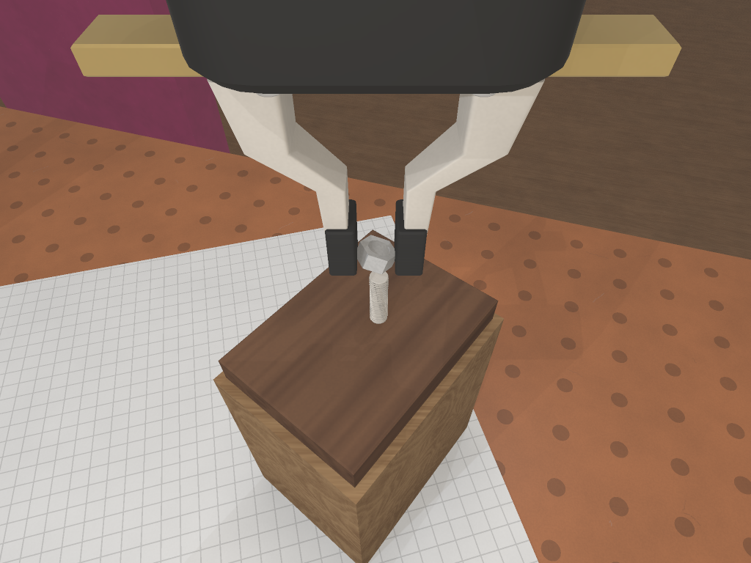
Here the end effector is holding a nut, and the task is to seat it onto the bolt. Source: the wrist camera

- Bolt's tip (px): (378, 276)
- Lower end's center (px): (373, 261)
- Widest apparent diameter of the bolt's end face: 19 px
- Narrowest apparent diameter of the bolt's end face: 14 px
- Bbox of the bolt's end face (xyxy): [369, 269, 388, 283]
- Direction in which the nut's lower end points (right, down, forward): [-0.33, 0.71, 0.62]
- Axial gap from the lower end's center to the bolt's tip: 11.3 mm
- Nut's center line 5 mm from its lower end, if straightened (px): (373, 249)
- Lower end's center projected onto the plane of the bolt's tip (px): (373, 287)
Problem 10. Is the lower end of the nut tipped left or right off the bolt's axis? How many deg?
Left, 19°
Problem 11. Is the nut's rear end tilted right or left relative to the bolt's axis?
Right
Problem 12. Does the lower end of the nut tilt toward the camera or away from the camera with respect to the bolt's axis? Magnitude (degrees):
Toward, 9°
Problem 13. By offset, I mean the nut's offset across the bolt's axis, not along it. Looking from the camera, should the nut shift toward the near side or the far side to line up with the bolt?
Far side
